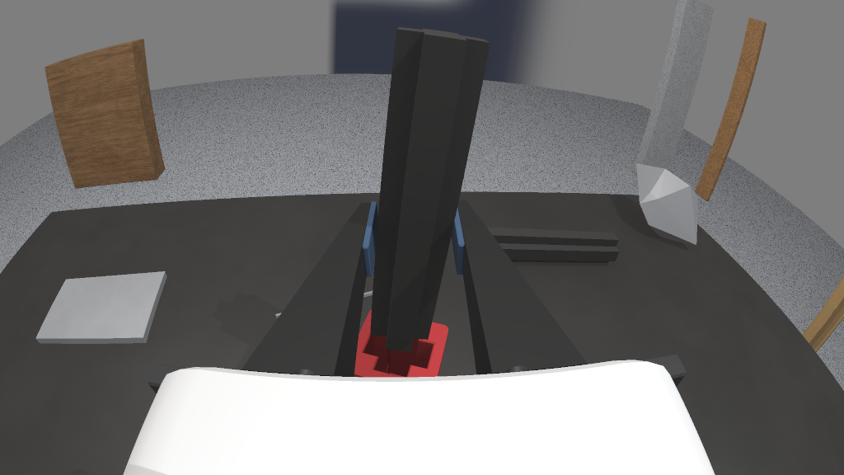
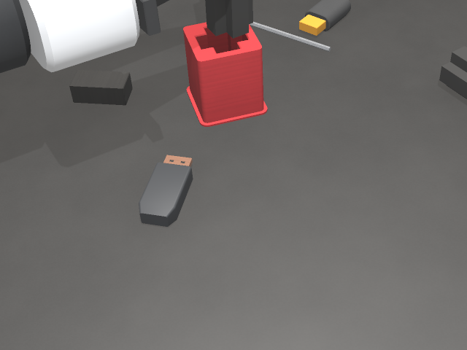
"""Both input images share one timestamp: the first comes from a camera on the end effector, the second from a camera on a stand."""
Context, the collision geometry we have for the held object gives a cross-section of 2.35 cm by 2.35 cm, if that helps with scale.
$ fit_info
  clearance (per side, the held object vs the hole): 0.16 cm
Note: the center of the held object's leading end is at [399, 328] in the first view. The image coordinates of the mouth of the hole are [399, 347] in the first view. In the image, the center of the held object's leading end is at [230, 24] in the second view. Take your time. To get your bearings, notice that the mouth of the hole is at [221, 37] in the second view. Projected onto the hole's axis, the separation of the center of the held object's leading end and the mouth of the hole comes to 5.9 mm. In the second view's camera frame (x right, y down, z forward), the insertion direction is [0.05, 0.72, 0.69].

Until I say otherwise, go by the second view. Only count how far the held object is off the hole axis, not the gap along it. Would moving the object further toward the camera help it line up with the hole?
Yes

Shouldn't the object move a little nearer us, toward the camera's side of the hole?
Yes

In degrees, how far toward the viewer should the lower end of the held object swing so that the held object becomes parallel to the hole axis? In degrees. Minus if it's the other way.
2

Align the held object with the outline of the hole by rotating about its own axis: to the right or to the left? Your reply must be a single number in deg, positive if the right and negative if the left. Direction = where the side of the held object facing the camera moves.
-14

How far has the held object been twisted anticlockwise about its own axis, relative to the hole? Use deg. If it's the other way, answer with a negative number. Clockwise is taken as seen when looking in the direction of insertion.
14
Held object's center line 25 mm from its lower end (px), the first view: [405, 284]
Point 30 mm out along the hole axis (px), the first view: [402, 296]
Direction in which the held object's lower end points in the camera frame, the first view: [-0.13, 0.81, 0.57]
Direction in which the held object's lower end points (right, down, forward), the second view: [0.02, 0.69, 0.72]
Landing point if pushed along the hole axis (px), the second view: [230, 34]
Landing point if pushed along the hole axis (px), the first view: [398, 337]
